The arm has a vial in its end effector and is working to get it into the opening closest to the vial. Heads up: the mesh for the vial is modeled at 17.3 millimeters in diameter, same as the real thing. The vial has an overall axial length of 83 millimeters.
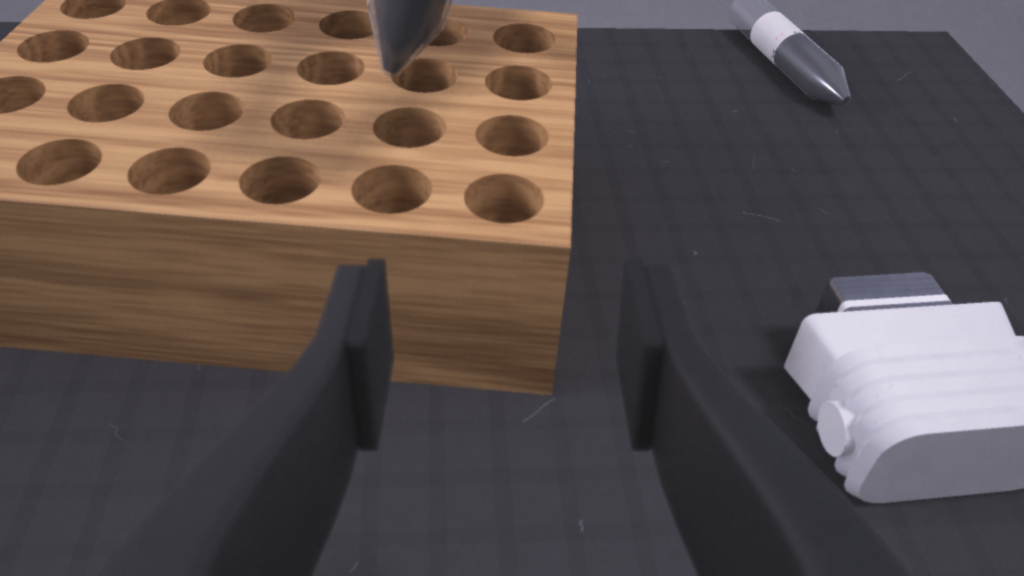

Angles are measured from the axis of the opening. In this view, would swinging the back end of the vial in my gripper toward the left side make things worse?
No
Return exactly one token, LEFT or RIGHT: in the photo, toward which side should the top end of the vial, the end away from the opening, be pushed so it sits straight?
LEFT
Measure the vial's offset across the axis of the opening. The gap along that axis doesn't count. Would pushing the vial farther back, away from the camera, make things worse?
Yes
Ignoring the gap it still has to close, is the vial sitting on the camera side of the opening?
No
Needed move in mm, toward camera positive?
4.5 mm
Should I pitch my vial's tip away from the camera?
No.
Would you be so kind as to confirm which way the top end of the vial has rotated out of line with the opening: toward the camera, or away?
Toward
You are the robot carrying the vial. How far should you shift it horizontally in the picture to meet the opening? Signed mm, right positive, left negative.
-1.2 mm
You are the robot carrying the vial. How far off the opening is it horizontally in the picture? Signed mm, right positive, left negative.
+1.2 mm
